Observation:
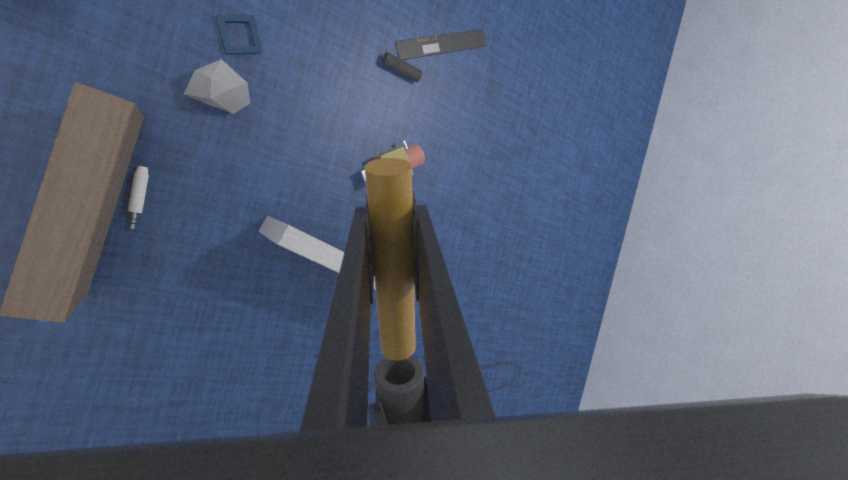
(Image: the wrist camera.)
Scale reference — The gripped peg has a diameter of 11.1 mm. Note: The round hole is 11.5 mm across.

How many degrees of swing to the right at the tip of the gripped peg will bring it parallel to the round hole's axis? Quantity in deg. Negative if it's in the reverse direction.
-1

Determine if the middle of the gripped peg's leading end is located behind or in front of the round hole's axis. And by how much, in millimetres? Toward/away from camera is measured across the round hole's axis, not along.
In front, 4.3 mm

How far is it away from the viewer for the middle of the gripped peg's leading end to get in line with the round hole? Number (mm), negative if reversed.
4.3

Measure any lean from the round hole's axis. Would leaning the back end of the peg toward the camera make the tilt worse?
Yes

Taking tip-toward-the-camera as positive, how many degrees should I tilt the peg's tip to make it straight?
2 degrees
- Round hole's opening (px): x=399, y=371
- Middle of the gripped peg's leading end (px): x=398, y=346
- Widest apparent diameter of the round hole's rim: 33 px
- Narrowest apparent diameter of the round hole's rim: 26 px
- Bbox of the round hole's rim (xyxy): [382, 358, 415, 384]
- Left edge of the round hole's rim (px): x=382, y=372
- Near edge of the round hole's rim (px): x=399, y=384
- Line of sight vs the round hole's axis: 41°
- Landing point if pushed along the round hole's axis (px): x=399, y=381
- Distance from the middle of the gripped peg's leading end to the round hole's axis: 4.3 mm
